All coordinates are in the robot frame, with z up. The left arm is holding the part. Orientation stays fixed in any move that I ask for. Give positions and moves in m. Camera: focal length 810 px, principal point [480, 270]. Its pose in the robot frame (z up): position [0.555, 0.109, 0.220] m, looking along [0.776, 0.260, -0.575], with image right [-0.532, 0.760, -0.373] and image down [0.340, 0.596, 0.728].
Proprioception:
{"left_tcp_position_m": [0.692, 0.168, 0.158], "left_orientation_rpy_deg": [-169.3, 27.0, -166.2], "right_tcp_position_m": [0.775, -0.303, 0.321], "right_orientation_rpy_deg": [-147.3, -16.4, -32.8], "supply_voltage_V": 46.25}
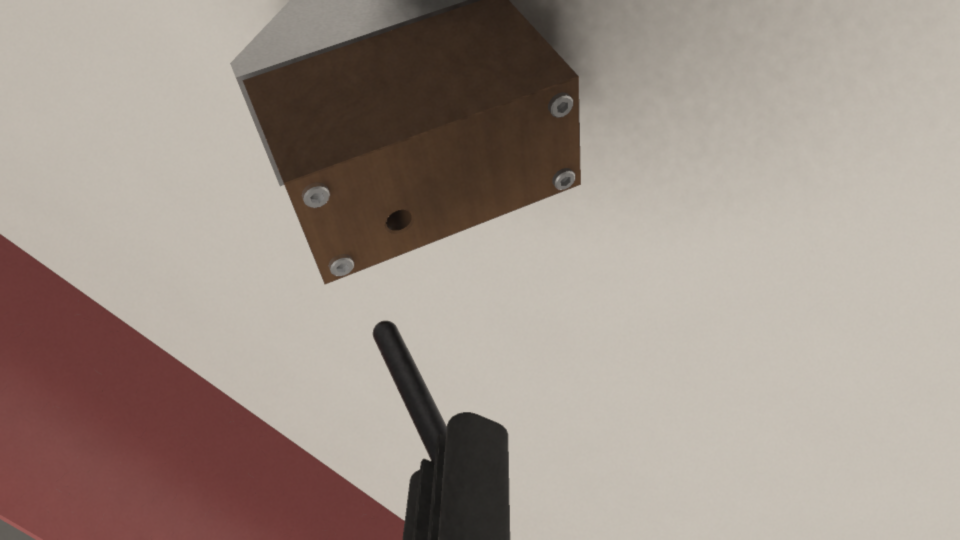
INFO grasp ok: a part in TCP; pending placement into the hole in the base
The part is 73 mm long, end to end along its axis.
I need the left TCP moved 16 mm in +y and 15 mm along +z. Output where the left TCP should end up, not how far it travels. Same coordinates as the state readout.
[0.692, 0.184, 0.173]

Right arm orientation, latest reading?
[-147.3, -16.4, -32.8]

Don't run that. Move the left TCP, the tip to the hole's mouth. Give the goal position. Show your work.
Now at [0.692, 0.168, 0.158]
Move by [0.005, -0.008, -0.029]
x: 0.692 + 0.005 = 0.697
y: 0.168 - 0.008 = 0.160
z: 0.158 - 0.029 = 0.129
Answer: [0.697, 0.160, 0.129]
